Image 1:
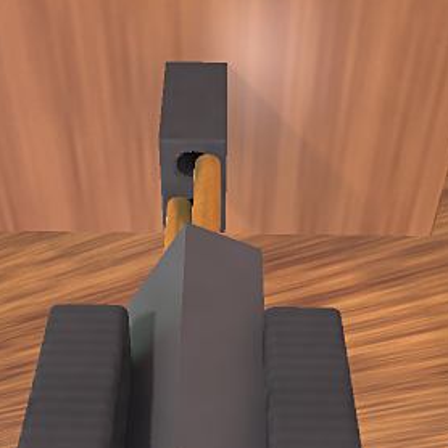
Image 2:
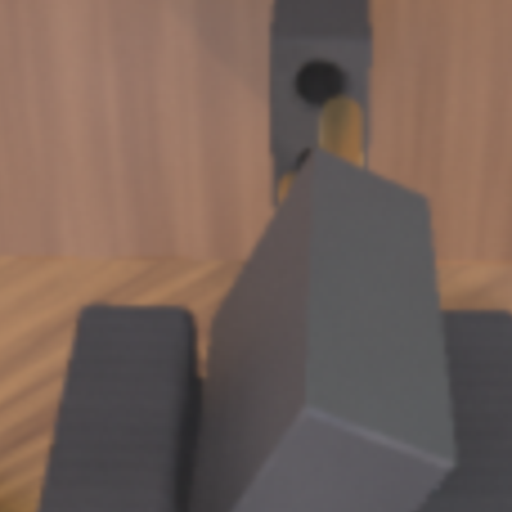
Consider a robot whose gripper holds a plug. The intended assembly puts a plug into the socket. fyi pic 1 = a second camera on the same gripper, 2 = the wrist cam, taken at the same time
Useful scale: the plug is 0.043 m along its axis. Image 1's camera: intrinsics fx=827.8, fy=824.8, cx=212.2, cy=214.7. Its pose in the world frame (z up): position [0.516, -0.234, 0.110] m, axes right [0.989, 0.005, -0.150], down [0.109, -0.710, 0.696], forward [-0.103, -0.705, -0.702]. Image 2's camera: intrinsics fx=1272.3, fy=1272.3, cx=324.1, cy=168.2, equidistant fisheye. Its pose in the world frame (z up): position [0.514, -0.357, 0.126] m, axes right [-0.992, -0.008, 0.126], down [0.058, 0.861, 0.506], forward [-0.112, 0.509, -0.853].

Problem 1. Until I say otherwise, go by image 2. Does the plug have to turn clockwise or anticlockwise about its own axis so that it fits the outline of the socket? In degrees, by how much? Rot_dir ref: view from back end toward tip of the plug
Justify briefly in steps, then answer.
Across its tip, its midline runs from [303, 144] to [335, 158]
Matched to the socket, that would run from [301, 151] to [337, 151]
So it's rolled about 27° clockwise
=> Anticlockwise, 27°

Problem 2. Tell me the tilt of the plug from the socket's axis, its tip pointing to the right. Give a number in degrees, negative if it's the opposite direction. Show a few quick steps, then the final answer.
Tip at [319, 151]
30 mm back along its center line: [312, 387]
If it were straight, that would be at [312, 387]
The difference has a component of 0.0 px to the left
At about 15.82 px/mm, that's 0.0 / 15.82 = 0.0 mm
Its back end leans asin(0.0 / 30) = 0° that way
=> 0

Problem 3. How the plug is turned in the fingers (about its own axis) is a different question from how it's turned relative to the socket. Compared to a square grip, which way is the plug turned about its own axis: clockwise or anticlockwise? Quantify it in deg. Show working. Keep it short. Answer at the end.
Across its tip, its midline runs from [303, 144] to [335, 158]
Square in the fingers, that would run from [301, 151] to [337, 151]
So it's rolled about 27° clockwise
=> Clockwise, 27°

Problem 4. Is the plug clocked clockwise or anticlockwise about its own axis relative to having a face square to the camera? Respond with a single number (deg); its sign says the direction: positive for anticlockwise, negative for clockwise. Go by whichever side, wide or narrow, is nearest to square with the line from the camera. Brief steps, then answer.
Across its tip, its midline runs from [303, 144] to [335, 158]
Square to the camera, that would run from [301, 150] to [337, 152]
So it's rolled about 26° clockwise
=> -26

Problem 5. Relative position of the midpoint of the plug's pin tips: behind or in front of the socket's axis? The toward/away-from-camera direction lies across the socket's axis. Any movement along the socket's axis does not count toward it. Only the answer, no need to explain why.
Behind

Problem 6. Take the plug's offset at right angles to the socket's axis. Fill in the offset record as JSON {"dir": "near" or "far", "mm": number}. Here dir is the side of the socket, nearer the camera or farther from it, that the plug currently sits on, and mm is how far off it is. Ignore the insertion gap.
{"dir": "far", "mm": 1.6}
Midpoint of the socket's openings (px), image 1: [193, 190]
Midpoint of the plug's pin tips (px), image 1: [193, 185]
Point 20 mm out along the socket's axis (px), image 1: [188, 313]
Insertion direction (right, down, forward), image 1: [0.01, -0.70, 0.71]
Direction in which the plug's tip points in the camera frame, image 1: [0.01, -0.70, 0.71]
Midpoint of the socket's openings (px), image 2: [319, 129]
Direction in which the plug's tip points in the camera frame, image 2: [0.01, -0.51, 0.86]
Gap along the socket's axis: 0.8 mm
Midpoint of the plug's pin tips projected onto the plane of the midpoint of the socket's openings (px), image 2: [319, 146]
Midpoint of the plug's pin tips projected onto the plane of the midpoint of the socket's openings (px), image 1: [193, 180]
